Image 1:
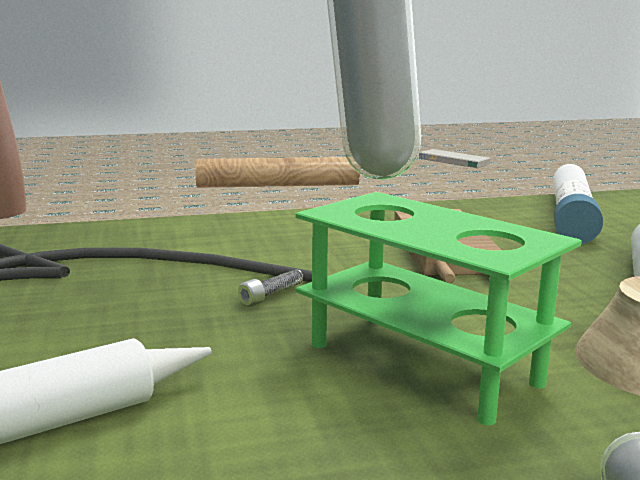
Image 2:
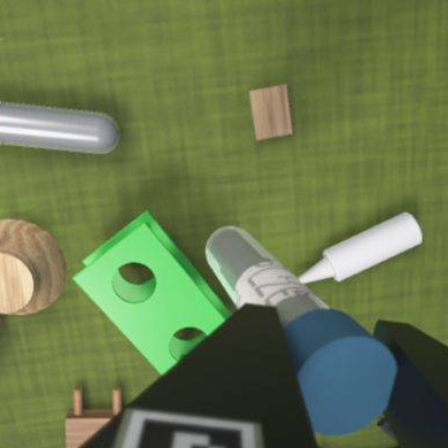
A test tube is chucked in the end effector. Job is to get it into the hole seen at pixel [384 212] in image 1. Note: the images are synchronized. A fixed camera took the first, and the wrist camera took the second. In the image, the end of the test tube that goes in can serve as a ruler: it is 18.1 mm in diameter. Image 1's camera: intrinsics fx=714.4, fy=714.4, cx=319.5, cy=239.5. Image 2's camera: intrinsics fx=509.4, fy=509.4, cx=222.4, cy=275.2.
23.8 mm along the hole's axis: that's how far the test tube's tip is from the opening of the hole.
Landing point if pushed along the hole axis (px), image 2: (219, 230)
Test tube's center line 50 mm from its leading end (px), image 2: (264, 291)

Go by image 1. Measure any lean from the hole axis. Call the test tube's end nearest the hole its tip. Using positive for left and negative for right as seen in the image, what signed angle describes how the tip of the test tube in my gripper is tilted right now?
-7°

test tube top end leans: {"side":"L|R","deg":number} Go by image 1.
{"side":"L","deg":7}
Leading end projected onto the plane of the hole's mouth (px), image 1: (381, 273)
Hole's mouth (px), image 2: (189, 345)
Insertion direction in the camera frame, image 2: [-0.10, -0.31, 0.95]
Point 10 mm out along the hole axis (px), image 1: (385, 181)
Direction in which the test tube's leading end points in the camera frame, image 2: [-0.22, -0.32, 0.92]

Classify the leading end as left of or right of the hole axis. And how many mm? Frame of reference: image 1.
Left, 0.2 mm

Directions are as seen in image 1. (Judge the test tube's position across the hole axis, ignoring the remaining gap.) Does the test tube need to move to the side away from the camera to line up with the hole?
Yes

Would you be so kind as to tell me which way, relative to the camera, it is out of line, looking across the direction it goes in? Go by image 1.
Toward the camera
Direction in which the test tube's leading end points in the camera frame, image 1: [0.12, 0.95, 0.31]
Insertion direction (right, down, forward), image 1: [-0.01, 0.95, 0.31]
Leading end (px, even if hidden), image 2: (225, 244)
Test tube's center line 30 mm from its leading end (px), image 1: (372, 45)
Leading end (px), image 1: (384, 177)
